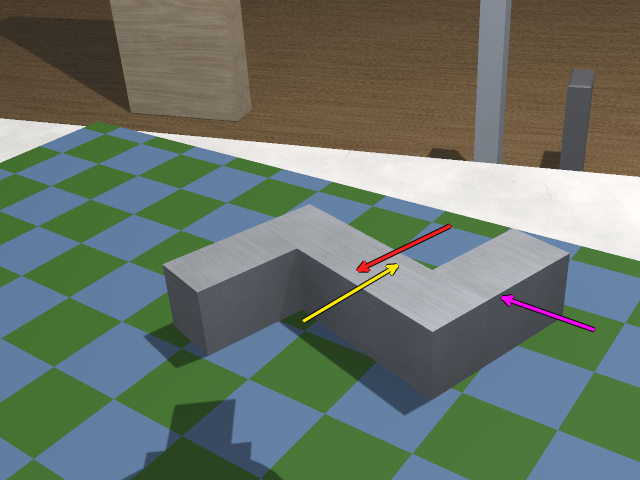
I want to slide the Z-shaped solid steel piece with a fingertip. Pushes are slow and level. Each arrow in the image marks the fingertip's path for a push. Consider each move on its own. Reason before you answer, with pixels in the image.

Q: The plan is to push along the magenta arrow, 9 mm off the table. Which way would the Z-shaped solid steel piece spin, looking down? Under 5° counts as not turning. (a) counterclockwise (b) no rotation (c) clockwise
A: Center of mass: (363, 290)
Path: (593, 329) to (503, 297)
Looking along the push, its line passes 35 mm right of the center of mass.
Pushing on the right turns it counterclockwise.
Answer: a

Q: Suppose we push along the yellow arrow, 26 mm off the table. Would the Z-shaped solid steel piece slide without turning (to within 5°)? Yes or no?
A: Center of mass: (363, 290)
Path: (304, 320) to (396, 266)
Looking along the push, its line passes 9 mm right of the center of mass.
Pushing on the right turns it counterclockwise.
Answer: No
